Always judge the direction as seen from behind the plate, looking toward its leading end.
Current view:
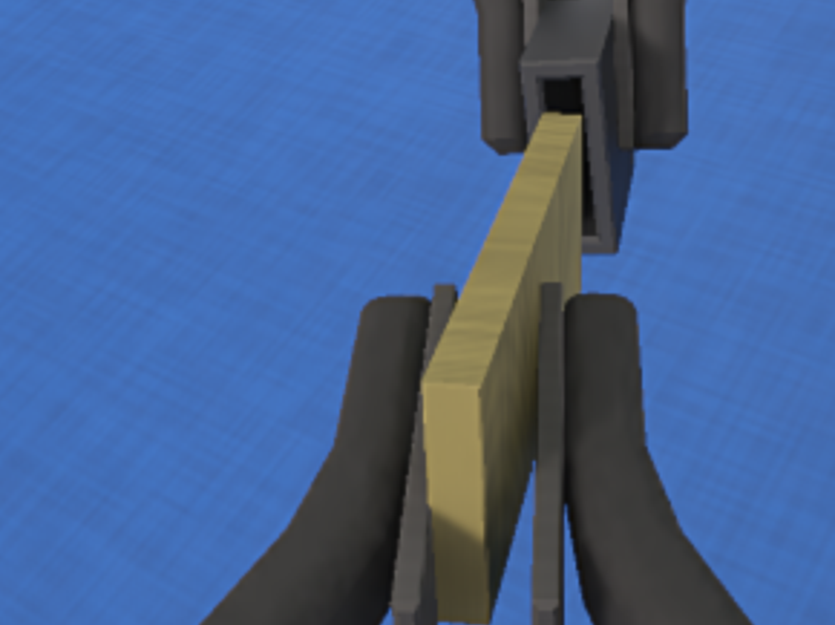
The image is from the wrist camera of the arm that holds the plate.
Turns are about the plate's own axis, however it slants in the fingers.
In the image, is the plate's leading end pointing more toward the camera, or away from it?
away
